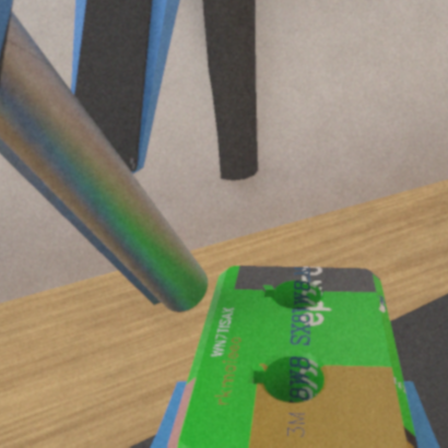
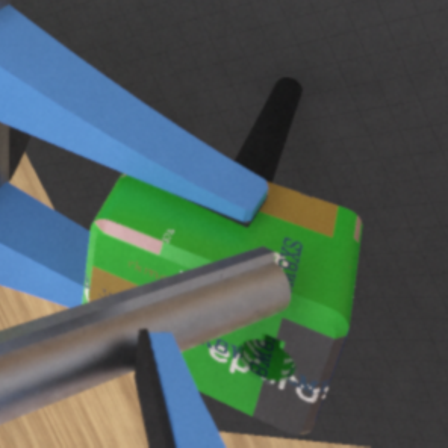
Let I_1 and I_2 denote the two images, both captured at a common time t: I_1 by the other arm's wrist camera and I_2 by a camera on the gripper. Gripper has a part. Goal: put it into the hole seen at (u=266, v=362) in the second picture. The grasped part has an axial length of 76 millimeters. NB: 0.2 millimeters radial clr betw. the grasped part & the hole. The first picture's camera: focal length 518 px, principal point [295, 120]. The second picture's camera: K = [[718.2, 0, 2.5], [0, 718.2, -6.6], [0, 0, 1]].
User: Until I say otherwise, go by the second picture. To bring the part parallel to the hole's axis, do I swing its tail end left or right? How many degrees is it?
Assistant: 32° right
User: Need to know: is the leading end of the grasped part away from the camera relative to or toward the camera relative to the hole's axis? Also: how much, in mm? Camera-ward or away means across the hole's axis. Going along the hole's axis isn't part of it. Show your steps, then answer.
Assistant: The second picture: tip at [266, 283], hole at [266, 362]
The first picture: tip at [184, 287], hole at [297, 291]
Let g be the gap along the axis, d the offset away from the second picture's camera, and s the offset to the right in the second picture
s ≈ -3.1 mm
In the second picture it looks -12.1 mm out along the axis: 0.76 g + 0.65 d + 0.01 s = -12.1
In the first picture it looks -22.0 mm across the axis (right is positive): 1.0 d = -22.0
Solving: g = 2.9 mm, d = -22.0 mm
=> 22.0 mm toward
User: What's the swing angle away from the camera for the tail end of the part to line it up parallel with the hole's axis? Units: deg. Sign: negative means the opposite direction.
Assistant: +13
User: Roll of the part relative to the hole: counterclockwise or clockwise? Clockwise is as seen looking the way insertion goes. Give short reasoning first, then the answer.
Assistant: Across its tip, its midline runs from [264, 314] to [268, 253]
Matched to the hole, that would run from [257, 309] to [276, 257]
So it's rolled about 16° counterclockwise
=> Counterclockwise
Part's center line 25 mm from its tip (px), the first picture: [129, 223]
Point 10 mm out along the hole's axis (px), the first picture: [297, 247]
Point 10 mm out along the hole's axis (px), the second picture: [255, 407]
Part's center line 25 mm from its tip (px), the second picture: [160, 322]
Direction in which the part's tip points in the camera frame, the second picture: [0.85, -0.03, 0.52]
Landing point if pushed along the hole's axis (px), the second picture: [269, 272]
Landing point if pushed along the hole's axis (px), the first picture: [185, 300]
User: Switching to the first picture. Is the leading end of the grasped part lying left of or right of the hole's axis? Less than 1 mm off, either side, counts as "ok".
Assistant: Left
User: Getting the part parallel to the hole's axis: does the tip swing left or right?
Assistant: Left
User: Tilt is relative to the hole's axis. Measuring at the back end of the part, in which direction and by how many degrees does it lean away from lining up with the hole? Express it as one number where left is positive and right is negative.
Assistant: +15°
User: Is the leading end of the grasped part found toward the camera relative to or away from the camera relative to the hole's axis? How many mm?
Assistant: 0.4 mm toward
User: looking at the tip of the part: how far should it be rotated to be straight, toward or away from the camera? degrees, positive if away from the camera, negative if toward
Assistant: -31°
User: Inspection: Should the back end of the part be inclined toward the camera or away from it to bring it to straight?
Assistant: The back end should be inclined 31° away from the camera.
